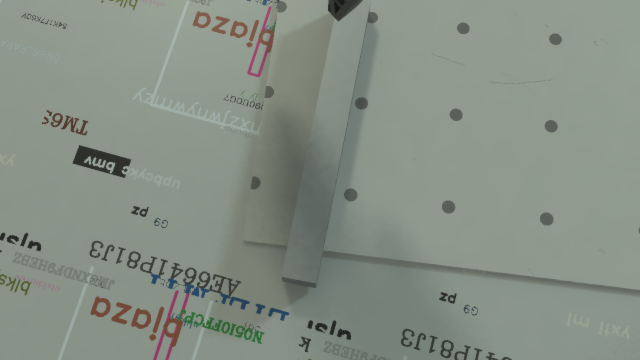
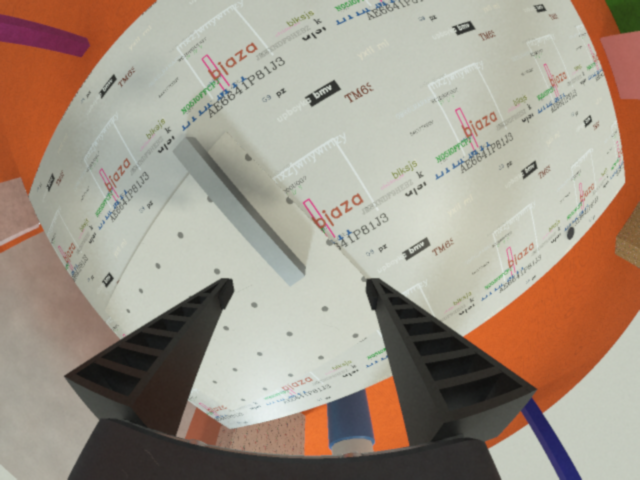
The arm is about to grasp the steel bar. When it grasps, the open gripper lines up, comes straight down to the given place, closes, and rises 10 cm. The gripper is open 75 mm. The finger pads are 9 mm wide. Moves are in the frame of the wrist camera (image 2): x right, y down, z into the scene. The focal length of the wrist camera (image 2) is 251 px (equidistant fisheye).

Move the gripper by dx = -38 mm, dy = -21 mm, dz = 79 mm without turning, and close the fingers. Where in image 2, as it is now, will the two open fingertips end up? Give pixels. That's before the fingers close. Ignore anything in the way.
[223, 245] and [305, 245]

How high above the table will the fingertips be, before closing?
25 mm

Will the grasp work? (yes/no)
no

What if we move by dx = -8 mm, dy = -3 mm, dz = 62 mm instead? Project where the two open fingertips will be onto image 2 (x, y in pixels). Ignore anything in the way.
[249, 267] and [342, 267]

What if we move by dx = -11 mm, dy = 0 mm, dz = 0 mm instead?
[216, 283] and [345, 284]
